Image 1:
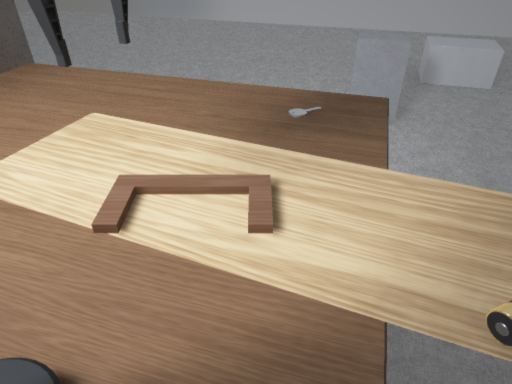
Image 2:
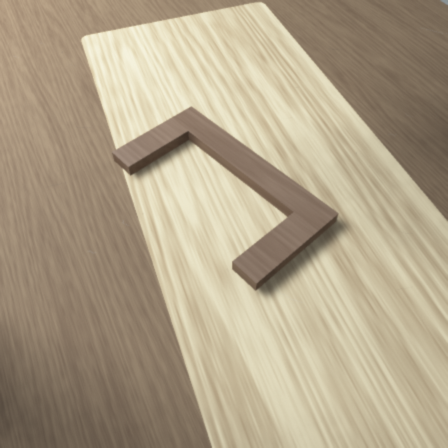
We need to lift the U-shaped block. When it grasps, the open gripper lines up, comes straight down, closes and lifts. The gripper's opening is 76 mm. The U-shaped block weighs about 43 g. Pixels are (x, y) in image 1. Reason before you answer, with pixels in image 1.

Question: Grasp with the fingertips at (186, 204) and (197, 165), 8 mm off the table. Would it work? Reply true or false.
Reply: Way in: clear.
The fingers overlap it by 3 mm from their tips.
Width at the pads: 22 mm
Once gripped, the pads press on it head-on.
Weight: about 43 g
Center of mass: (191, 194), 19 mm horizontally from the middle of where it's gripped
The pads can hold that.
Answer: true
